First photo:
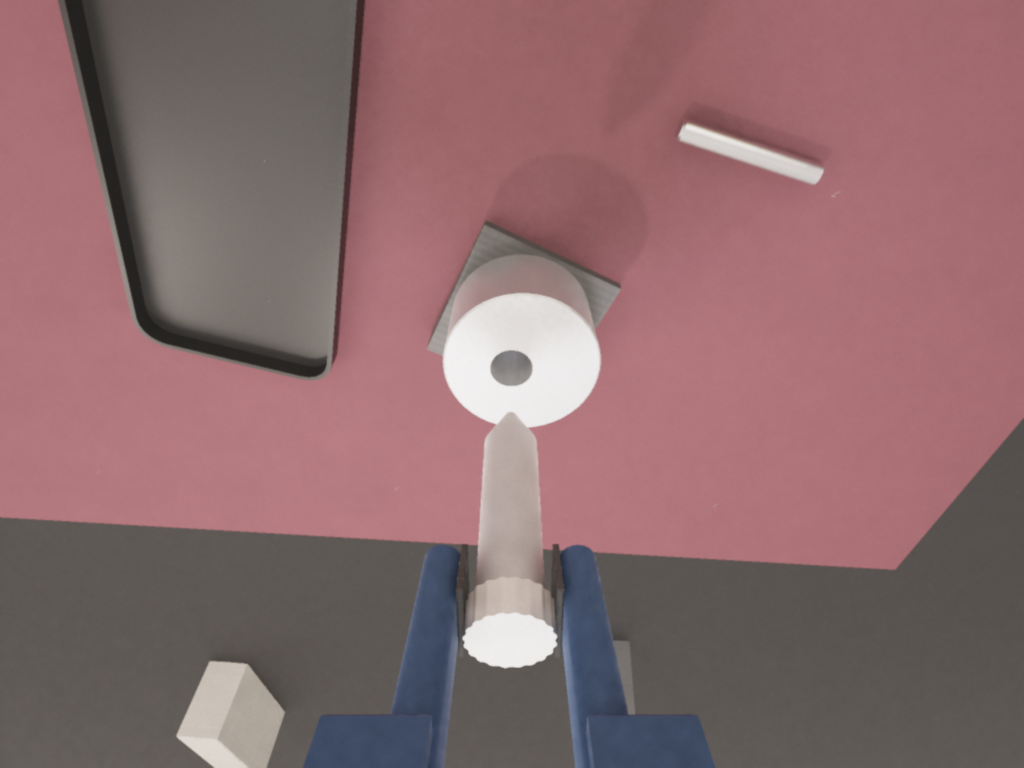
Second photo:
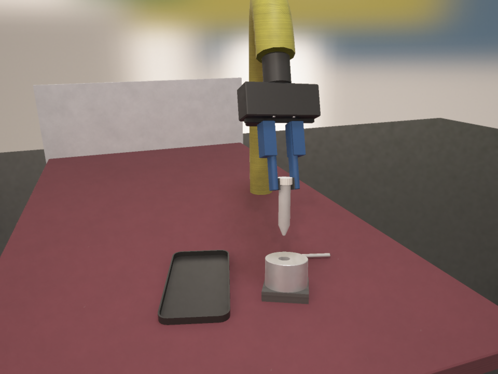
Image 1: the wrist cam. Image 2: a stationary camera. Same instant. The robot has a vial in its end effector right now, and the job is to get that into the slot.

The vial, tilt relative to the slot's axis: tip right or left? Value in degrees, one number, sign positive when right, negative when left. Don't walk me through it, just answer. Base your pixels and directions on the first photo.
0.0
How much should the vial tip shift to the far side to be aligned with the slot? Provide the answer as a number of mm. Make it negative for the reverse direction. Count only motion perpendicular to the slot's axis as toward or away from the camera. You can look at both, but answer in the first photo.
2.6
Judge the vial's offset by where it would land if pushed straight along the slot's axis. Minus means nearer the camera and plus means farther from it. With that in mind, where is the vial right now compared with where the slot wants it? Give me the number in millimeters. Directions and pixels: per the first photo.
-2.6 mm
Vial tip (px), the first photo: (510,416)
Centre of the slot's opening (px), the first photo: (511,368)
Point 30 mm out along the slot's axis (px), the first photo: (511,408)
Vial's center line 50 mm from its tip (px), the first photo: (510,512)
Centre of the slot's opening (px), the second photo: (284,258)
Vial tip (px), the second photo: (283,235)
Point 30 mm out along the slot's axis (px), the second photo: (284,240)
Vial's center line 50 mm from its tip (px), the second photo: (284,204)
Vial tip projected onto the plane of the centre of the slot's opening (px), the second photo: (283,258)
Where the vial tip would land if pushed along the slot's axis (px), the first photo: (511,363)
